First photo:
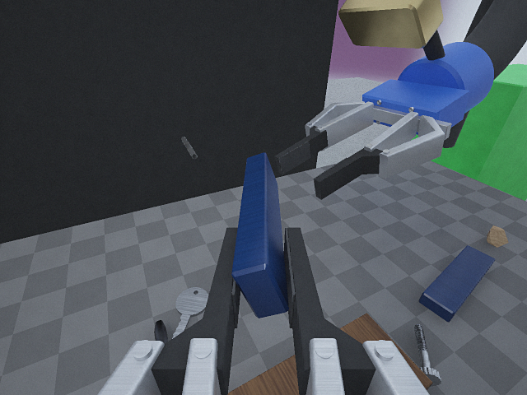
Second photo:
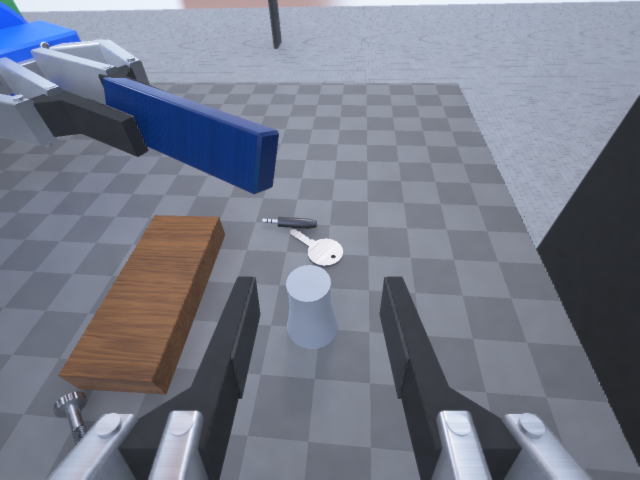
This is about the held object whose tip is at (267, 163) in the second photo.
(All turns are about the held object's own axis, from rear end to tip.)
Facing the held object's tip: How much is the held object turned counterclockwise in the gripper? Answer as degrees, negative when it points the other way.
-19

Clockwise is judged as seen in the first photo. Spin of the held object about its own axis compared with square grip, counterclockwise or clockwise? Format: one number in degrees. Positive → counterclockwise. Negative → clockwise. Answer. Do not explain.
19

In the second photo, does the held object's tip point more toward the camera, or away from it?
Toward
